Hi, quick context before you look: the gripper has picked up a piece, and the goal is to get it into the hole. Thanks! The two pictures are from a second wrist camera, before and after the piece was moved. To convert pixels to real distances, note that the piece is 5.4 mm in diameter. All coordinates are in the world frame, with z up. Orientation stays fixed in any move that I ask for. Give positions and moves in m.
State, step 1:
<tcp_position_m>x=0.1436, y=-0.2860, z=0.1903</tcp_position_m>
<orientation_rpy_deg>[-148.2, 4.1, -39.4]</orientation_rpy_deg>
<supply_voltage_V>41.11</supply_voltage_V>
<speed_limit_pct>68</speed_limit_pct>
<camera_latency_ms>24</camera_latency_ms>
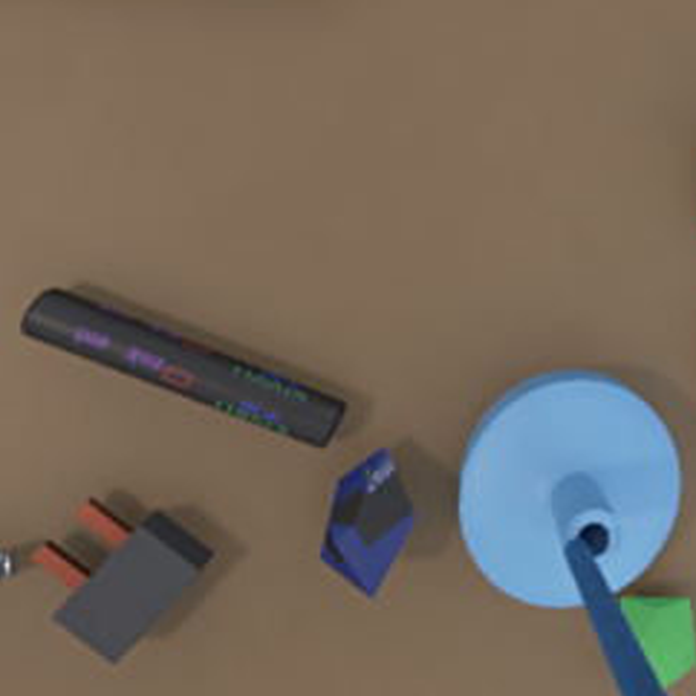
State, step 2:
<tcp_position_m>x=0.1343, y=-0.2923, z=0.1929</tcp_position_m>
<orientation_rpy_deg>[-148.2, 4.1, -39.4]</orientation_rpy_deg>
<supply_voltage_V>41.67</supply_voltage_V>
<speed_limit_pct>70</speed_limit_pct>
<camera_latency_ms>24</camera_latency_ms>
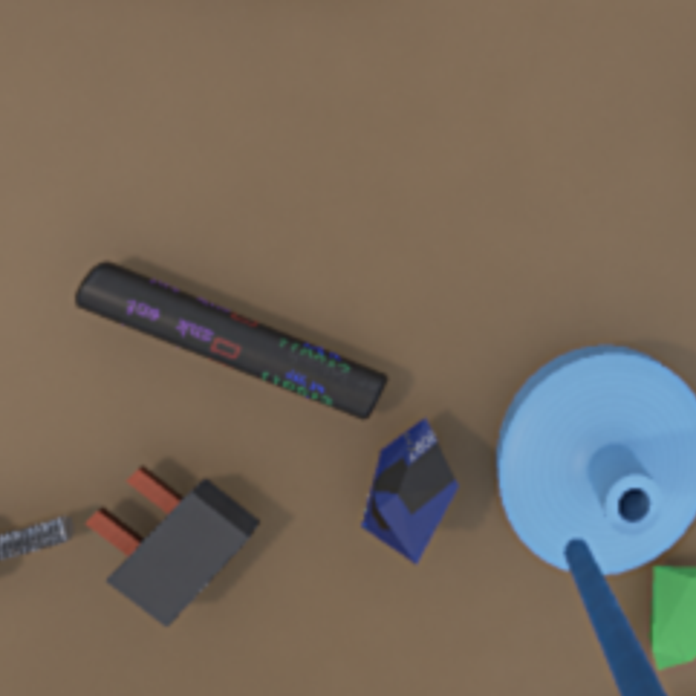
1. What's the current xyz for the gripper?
x=0.1343, y=-0.2923, z=0.1929
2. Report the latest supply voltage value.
41.67 V
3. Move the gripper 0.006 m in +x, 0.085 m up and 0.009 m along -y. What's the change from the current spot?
x=0.0060, y=-0.0090, z=0.0850
